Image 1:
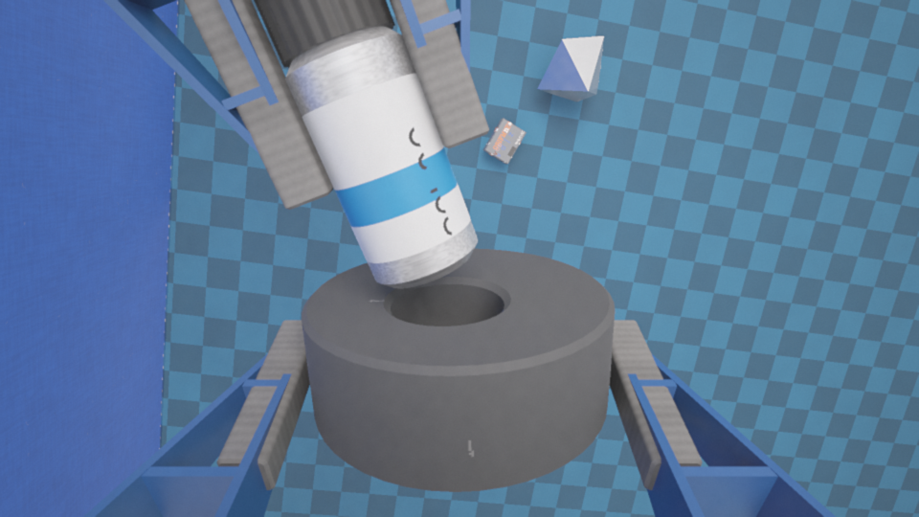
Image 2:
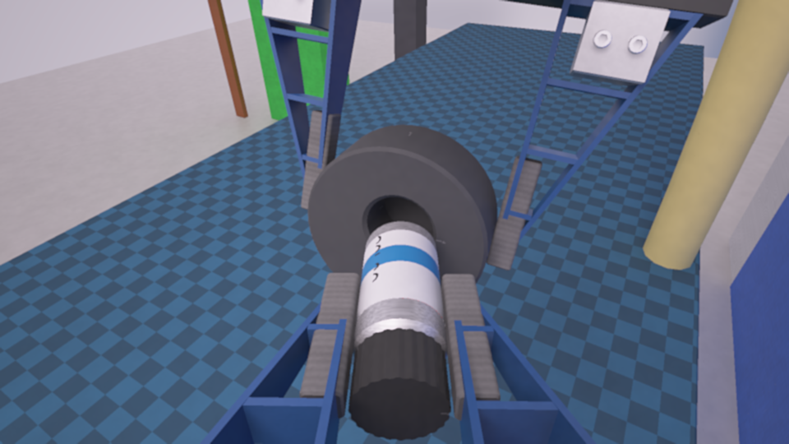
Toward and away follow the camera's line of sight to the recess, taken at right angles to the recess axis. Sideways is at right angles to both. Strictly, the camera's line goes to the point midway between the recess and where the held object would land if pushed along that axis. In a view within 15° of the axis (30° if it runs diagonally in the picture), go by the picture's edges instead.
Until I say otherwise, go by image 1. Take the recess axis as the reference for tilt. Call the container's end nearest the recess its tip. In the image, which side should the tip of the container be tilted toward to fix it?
Left

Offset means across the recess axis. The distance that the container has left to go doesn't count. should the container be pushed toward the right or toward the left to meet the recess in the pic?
toward the right

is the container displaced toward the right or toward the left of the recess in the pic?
toward the left

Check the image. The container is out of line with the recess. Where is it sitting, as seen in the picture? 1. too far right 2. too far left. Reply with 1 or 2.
2

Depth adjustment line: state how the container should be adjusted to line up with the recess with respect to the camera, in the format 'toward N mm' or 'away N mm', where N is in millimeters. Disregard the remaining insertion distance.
toward 2 mm

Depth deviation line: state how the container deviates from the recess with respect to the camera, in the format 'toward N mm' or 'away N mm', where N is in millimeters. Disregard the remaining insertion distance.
away 2 mm
